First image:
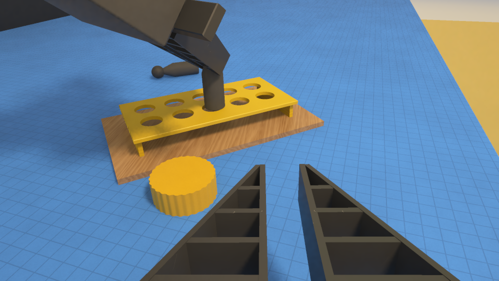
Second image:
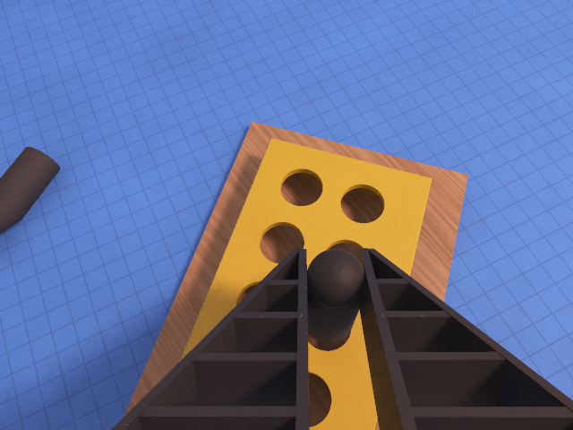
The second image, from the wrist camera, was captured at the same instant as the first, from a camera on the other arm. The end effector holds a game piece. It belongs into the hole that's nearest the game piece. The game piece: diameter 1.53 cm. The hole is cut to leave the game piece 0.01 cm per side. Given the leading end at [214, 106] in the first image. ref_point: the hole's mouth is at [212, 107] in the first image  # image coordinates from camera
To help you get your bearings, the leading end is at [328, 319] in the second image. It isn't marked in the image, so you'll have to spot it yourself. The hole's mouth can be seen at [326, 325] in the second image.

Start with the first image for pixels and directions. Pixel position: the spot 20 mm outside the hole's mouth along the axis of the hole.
[210, 81]

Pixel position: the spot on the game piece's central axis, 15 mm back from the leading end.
[213, 87]

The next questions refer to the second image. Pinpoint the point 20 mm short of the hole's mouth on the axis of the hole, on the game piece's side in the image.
[329, 310]

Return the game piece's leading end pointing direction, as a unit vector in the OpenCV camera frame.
[0.05, 0.43, 0.90]

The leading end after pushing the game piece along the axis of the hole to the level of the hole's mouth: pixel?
[328, 319]

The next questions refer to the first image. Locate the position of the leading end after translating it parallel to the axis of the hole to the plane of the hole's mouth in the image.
[215, 106]

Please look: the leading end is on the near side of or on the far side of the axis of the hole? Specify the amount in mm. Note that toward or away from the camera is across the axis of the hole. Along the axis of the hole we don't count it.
0.6 mm to the far side

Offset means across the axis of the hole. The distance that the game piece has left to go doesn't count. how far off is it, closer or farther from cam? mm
farther, 0.6 mm

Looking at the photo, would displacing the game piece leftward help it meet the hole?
Yes

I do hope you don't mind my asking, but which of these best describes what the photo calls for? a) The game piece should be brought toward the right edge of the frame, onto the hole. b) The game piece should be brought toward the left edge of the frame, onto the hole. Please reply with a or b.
b
